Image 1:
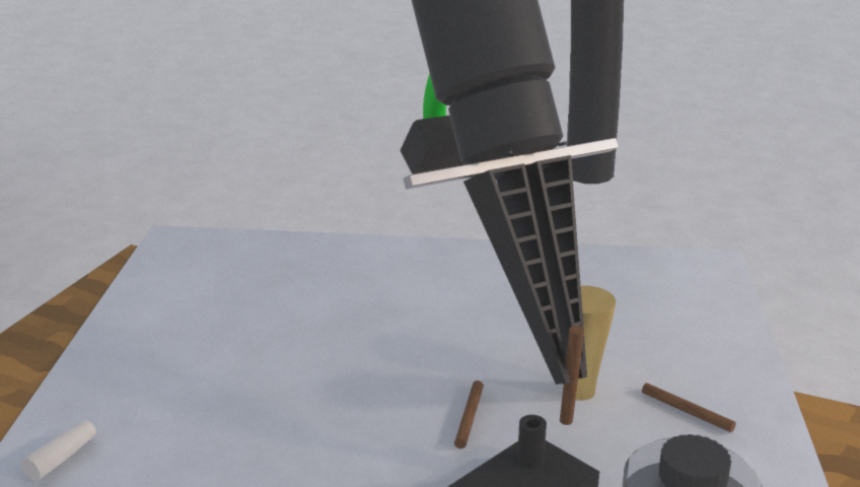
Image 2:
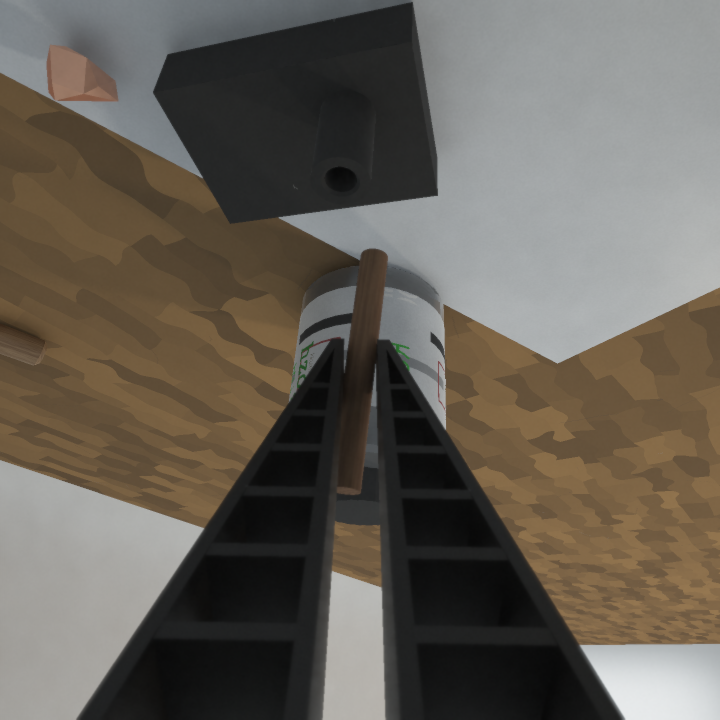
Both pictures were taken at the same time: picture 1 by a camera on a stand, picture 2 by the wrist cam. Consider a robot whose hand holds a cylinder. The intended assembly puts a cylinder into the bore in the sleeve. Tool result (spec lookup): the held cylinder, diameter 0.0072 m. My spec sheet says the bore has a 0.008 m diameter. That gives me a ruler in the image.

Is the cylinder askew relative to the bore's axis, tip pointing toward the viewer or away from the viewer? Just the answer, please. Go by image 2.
toward

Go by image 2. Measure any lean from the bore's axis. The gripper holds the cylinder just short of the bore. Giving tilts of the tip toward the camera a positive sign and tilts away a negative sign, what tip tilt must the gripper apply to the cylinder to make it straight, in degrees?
-6.7°

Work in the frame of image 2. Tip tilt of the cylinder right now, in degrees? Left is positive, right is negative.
-2.9°

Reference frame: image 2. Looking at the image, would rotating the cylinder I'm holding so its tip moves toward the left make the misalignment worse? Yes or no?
No

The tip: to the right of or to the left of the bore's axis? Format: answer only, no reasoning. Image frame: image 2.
right

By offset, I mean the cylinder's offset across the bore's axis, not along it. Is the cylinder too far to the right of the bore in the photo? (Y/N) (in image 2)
Y

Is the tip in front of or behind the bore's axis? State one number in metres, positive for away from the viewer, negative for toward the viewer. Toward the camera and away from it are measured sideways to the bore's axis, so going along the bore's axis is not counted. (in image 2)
0.0163

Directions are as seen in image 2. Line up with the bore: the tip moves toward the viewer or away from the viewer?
toward
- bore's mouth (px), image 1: (532, 422)
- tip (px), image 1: (566, 420)
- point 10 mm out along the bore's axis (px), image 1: (533, 407)
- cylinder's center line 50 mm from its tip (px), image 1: (574, 348)
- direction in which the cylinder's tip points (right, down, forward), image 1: [-0.02, 0.82, 0.57]
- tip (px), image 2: (374, 256)
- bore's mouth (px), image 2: (340, 181)
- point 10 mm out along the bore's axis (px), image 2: (337, 211)
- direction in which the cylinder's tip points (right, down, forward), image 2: [0.12, -0.90, 0.41]
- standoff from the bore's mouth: 0.0088 m
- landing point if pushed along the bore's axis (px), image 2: (375, 231)
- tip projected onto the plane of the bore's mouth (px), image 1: (565, 433)

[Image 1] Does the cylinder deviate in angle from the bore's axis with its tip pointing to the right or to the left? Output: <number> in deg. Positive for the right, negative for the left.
-1.5
